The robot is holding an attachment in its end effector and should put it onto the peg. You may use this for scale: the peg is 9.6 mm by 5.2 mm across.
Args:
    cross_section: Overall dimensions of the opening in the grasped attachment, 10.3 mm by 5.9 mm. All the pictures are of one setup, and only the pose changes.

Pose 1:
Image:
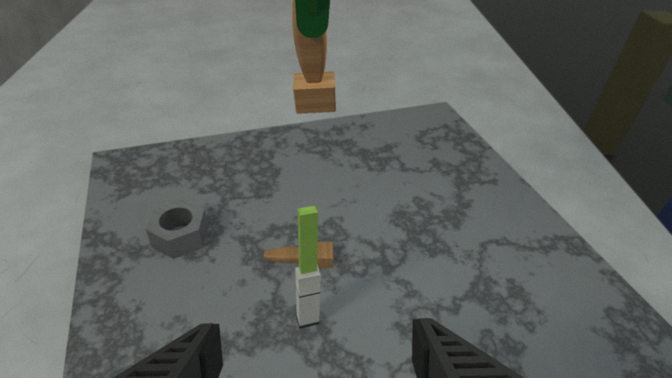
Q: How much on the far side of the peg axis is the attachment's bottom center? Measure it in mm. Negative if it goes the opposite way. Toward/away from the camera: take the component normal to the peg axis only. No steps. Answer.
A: -3.8
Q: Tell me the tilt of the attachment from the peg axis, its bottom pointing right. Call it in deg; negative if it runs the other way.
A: 5
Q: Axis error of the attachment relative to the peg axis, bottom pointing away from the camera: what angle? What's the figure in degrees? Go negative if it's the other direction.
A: 4
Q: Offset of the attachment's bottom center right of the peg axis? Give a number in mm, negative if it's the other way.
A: 3.4
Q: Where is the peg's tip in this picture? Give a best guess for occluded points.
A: [307, 208]
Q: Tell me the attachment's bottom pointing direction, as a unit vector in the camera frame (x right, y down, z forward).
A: [0.04, 0.70, 0.71]
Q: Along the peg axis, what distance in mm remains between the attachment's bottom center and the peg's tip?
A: 62.8 mm

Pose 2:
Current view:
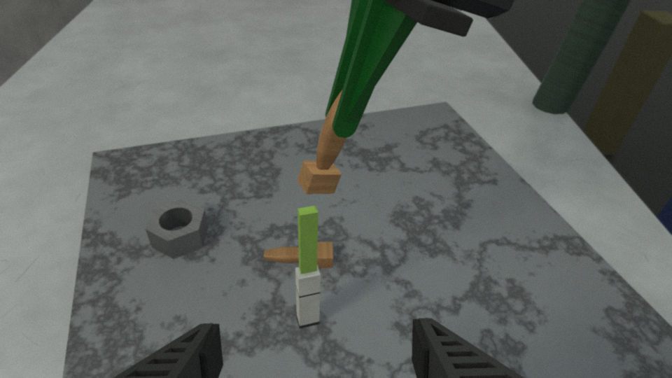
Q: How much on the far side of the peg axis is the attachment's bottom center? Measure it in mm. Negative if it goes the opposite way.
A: 1.1
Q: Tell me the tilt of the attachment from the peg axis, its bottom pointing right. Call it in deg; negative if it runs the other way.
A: -16
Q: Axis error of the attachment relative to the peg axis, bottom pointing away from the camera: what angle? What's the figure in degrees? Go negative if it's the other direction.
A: -9
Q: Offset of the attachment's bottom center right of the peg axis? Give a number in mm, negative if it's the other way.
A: 3.8
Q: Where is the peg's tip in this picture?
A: [307, 208]
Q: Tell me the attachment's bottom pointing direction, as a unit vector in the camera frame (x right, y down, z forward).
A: [-0.30, 0.82, 0.49]
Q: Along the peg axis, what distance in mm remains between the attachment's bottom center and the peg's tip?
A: 13.7 mm

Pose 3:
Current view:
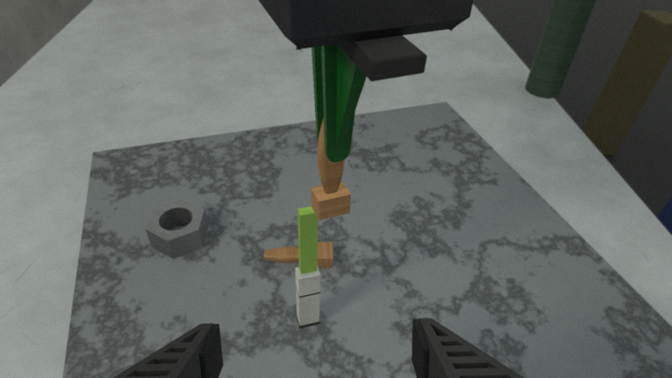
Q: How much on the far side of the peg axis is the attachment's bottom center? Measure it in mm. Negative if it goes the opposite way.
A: -6.9
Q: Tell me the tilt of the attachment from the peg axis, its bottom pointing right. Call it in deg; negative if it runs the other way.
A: 1
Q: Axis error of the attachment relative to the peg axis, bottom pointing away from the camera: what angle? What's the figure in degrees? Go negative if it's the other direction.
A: -6
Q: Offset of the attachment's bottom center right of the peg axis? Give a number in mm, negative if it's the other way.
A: 11.4
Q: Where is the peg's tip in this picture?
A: [307, 208]
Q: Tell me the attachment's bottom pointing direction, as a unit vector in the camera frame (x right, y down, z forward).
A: [-0.01, 0.82, 0.57]
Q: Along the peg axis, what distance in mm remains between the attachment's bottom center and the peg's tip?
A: 6.0 mm

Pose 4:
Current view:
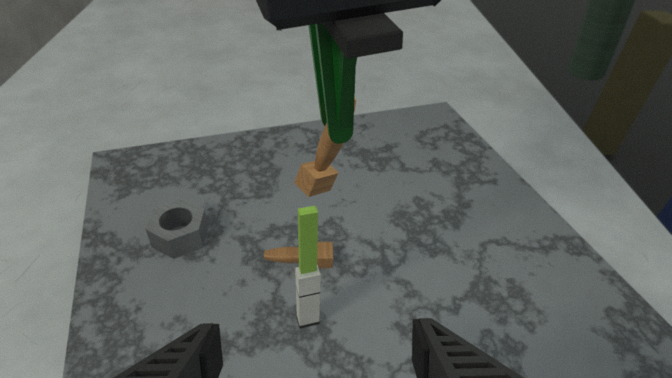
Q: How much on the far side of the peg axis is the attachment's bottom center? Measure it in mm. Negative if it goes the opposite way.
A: 3.4
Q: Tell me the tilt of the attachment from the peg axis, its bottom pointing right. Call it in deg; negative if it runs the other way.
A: -19
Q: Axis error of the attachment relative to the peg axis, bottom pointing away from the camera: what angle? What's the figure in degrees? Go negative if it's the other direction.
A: -5
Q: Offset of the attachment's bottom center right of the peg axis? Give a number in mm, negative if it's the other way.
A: 2.2
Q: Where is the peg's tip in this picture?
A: [307, 208]
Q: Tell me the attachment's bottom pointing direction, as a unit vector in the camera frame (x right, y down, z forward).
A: [-0.35, 0.77, 0.53]
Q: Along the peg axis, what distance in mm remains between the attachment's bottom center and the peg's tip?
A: 11.8 mm

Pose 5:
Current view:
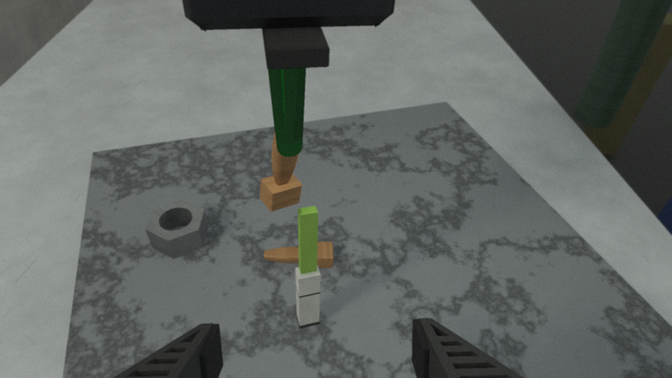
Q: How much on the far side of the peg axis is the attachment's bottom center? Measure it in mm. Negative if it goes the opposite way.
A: -3.0
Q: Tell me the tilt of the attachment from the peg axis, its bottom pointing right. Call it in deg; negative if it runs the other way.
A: -8
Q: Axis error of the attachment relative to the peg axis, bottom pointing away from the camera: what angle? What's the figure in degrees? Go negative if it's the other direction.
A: -1
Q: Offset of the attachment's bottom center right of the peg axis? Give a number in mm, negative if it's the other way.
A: -14.1
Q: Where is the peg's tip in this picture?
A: [307, 208]
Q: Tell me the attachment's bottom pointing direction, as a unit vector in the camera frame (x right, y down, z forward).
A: [-0.17, 0.77, 0.62]
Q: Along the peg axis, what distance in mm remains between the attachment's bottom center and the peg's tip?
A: 9.1 mm

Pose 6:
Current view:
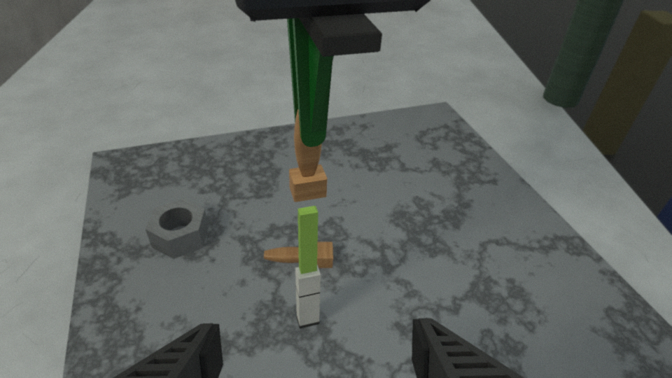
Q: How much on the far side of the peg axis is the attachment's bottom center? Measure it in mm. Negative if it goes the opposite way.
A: 0.0
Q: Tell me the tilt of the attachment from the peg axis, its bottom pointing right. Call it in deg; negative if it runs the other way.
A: 0
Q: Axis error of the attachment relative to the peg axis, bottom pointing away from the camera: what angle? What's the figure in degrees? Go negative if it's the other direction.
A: 0
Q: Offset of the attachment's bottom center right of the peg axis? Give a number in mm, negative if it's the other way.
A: 0.0
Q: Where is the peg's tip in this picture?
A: [307, 208]
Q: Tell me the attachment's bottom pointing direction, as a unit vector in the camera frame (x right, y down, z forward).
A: [-0.04, 0.76, 0.65]
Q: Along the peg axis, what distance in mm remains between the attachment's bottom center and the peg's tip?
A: 11.3 mm

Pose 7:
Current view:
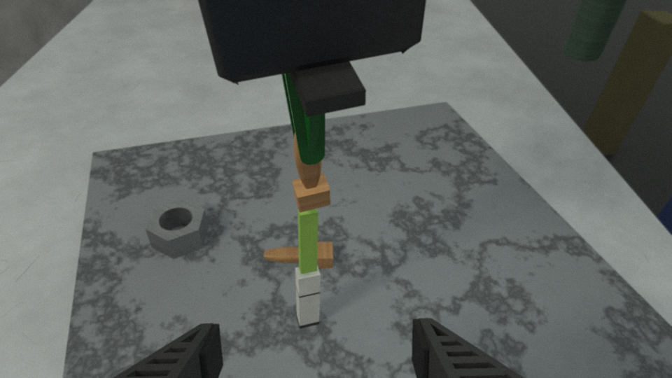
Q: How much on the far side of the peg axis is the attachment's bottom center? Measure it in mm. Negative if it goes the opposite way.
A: 0.4
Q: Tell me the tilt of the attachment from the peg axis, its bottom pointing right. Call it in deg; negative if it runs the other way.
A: 4
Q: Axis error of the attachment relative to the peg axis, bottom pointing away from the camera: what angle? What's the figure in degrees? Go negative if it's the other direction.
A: 7
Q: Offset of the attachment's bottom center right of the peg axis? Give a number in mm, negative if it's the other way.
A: 2.3
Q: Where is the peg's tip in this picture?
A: [307, 208]
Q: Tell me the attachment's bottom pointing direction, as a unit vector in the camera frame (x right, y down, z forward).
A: [0.03, 0.66, 0.75]
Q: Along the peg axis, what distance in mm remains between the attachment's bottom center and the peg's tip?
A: 5.4 mm

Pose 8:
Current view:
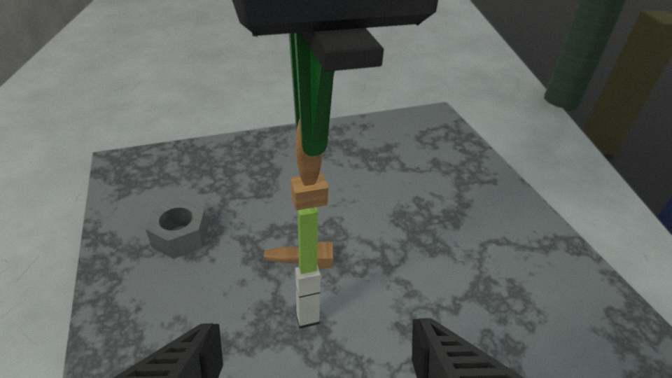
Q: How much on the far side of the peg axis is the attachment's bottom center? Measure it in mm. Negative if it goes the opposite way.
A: -2.3
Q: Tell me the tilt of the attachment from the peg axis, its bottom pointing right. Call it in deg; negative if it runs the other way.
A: 0
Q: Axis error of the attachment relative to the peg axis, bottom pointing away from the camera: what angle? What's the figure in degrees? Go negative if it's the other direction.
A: 0
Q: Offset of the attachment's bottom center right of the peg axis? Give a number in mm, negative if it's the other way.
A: 0.6
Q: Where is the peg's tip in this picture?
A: [307, 208]
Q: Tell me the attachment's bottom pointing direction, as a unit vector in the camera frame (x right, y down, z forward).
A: [-0.04, 0.76, 0.65]
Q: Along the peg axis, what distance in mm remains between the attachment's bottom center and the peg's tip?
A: 7.9 mm
